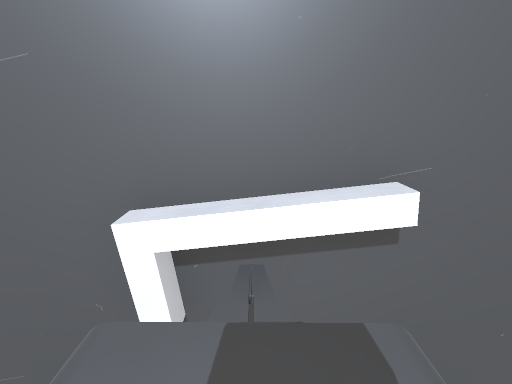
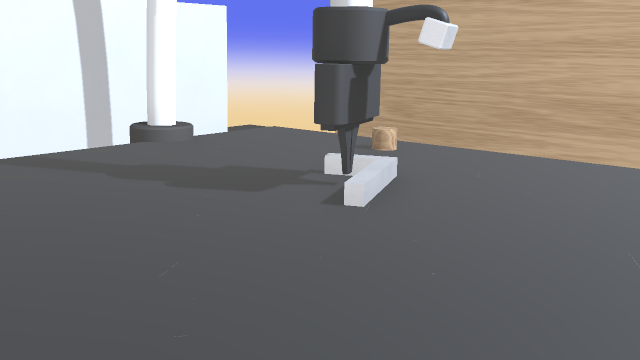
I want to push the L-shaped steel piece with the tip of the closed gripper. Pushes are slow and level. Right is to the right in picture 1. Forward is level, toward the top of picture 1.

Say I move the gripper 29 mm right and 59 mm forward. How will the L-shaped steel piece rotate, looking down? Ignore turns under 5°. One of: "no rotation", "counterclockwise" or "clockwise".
counterclockwise

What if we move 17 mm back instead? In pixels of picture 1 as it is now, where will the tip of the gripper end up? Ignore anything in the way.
(251, 292)

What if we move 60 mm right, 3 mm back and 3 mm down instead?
(353, 268)
